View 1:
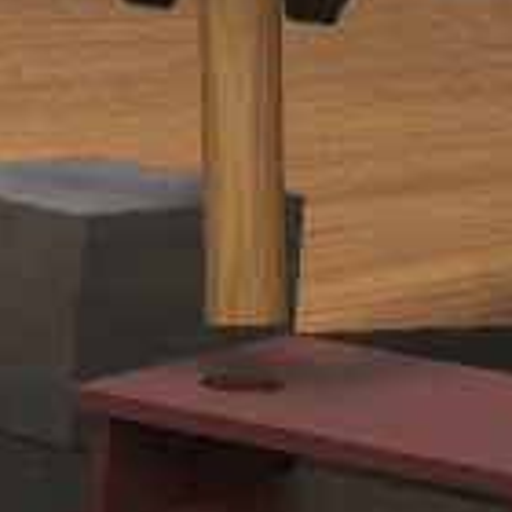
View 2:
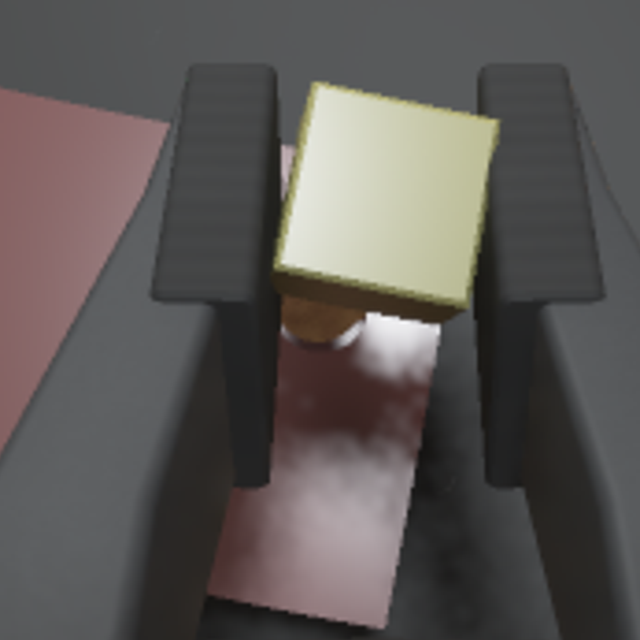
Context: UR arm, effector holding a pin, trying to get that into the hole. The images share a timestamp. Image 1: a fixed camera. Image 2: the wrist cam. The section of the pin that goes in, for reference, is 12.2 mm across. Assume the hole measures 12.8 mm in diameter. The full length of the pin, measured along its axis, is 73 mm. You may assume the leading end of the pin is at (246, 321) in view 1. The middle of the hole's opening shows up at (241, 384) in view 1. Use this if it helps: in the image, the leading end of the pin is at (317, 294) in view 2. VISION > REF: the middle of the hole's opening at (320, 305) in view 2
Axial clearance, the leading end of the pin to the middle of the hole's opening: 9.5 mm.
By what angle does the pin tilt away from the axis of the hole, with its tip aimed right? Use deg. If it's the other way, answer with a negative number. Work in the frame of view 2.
-7
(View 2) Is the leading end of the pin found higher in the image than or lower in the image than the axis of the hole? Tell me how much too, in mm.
0 mm
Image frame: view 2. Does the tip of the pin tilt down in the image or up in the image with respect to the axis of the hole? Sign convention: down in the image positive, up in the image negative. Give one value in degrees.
-3
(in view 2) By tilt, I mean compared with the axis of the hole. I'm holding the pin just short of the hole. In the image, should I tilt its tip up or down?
Down
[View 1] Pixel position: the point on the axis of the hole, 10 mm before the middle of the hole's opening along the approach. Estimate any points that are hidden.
(246, 318)
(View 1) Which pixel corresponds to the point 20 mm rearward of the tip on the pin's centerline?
(243, 187)
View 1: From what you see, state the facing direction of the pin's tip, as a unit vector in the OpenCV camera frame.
[0.02, 1.00, -0.01]
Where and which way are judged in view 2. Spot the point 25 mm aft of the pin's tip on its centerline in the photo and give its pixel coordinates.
(335, 270)
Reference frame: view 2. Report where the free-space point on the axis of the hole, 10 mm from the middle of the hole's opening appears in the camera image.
(317, 293)
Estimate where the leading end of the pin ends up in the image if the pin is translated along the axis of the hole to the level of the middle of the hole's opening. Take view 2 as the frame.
(320, 306)
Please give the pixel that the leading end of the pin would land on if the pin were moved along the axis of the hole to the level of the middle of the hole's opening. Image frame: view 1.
(242, 384)
